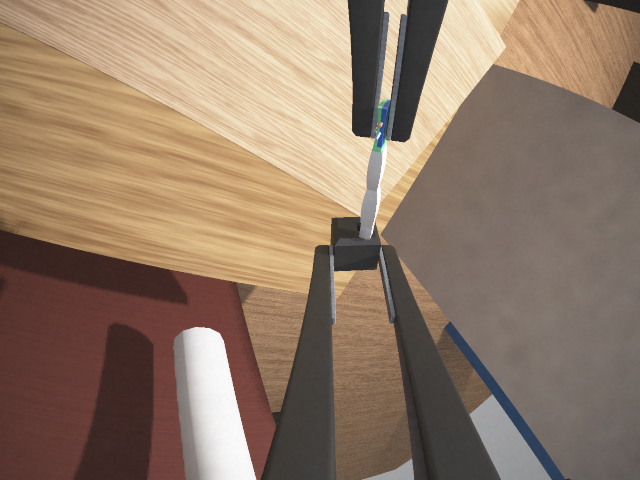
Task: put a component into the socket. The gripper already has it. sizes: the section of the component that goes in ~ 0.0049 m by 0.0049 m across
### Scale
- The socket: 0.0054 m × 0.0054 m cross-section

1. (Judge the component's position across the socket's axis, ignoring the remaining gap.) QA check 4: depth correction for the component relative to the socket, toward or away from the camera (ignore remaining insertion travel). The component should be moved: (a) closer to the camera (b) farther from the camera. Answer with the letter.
b
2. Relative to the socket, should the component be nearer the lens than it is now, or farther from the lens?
Farther
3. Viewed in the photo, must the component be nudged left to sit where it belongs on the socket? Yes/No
Yes
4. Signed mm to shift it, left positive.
1.7 mm
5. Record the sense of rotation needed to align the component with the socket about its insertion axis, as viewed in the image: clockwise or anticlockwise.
anticlockwise
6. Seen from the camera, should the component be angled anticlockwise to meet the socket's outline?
Yes
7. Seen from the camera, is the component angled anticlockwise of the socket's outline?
No
